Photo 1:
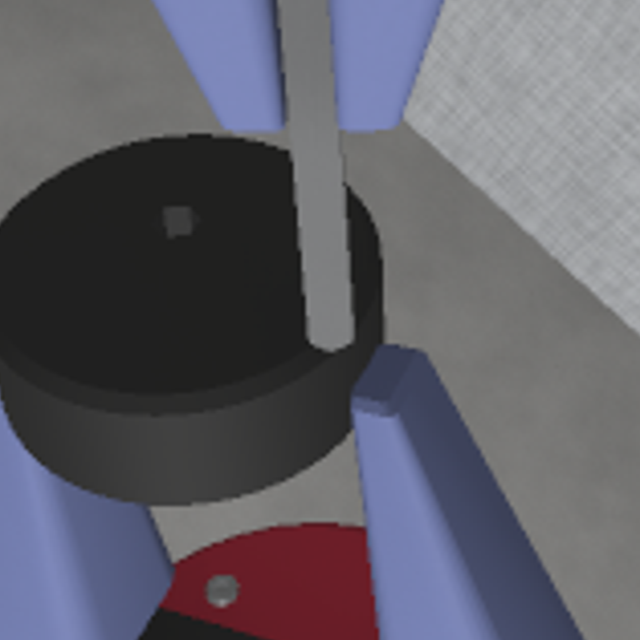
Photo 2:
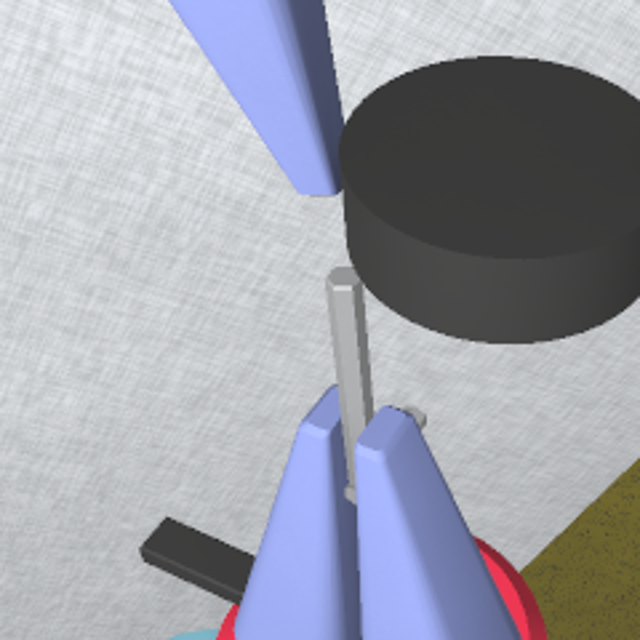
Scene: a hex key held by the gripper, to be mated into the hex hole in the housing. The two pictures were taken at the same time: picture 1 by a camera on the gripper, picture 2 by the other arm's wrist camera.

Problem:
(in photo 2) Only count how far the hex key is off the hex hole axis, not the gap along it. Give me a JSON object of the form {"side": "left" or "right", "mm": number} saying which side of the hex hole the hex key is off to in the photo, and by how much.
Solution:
{"side": "left", "mm": 25.5}
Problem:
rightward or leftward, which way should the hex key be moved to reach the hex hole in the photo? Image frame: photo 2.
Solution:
rightward
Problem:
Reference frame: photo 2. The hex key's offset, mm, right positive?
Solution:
-25.5 mm
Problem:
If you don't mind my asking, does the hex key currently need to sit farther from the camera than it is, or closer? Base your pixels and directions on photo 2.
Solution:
farther
